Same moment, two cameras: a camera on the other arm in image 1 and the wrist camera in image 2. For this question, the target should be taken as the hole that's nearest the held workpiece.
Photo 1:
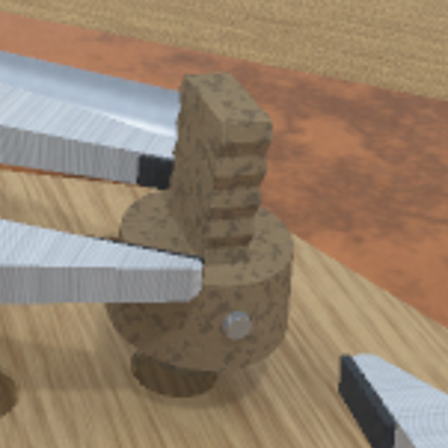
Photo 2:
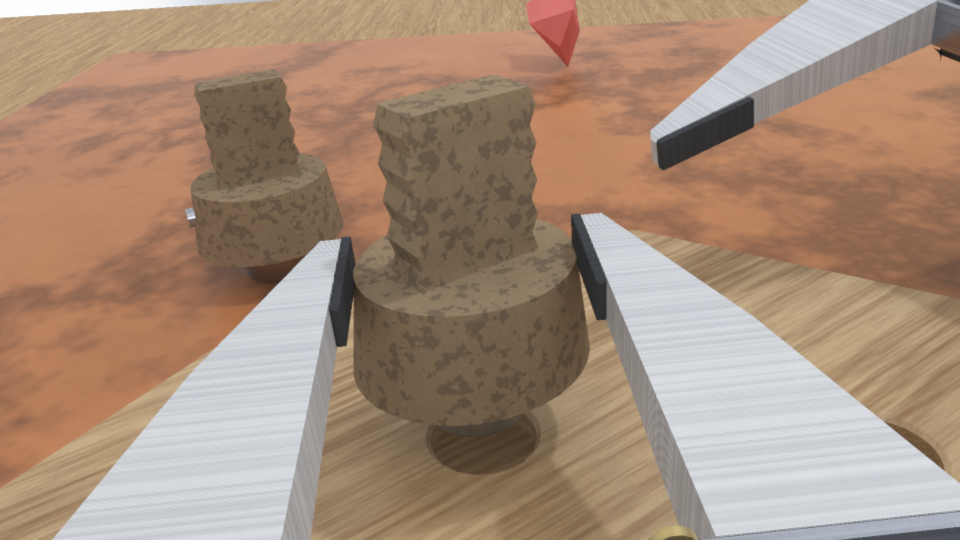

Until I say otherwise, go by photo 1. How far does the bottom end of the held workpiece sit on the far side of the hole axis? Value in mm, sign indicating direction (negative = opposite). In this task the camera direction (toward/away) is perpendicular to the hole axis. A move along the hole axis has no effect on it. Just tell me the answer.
0

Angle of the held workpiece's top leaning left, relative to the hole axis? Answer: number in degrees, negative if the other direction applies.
-0.4

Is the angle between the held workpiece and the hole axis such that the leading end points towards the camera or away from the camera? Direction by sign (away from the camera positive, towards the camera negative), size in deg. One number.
0.9

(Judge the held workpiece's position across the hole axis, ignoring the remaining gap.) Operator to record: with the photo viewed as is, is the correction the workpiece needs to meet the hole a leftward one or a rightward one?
Leftward

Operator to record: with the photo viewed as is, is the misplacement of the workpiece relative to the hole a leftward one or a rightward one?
Rightward
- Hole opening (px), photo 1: [175, 367]
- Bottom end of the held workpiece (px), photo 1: [190, 350]
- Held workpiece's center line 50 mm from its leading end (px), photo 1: [215, 175]
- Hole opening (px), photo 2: [483, 433]
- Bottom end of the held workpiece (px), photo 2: [476, 403]
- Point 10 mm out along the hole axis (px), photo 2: [480, 396]
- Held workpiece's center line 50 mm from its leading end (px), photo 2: [461, 189]
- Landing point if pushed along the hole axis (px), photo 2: [478, 424]
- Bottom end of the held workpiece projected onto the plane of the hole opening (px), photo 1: [187, 367]

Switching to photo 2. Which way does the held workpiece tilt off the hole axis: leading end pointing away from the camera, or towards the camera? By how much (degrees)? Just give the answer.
Towards, 0.5°

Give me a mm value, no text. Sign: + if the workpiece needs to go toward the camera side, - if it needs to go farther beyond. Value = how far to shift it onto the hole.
3

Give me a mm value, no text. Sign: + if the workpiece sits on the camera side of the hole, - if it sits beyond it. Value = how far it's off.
-3
